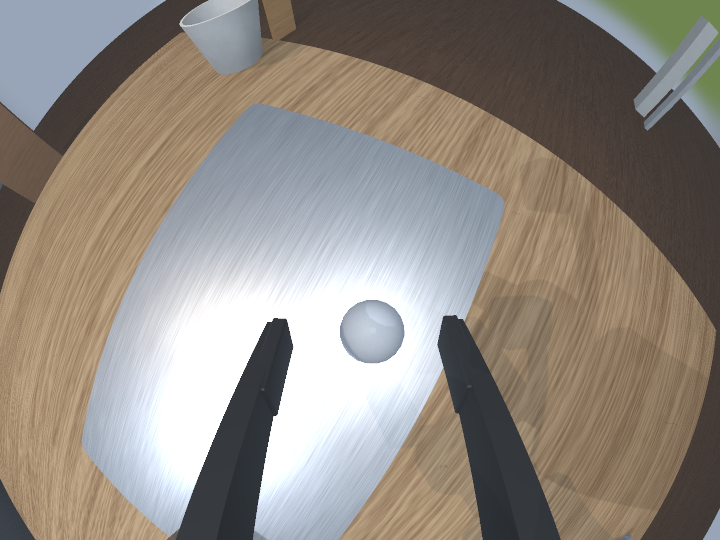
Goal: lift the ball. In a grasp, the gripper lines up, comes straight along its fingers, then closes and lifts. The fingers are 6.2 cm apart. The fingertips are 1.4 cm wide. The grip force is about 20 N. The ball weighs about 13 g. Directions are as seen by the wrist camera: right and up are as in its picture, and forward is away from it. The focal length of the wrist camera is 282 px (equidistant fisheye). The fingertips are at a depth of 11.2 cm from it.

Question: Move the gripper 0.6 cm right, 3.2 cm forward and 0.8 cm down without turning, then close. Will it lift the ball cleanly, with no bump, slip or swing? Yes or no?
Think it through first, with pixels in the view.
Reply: Open fingertips: [317, 334] and [434, 331]
Their height above the table: 2.1 cm
Way in: clear.
The fingers overlap it by 1.3 cm from their tips.
Width at the pads: 3.2 cm
Once gripped, the pads press on it about 15° from head-on.
Weight: about 13 g
Center of mass: [372, 331]
The pads can hold that.
Answer: Yes
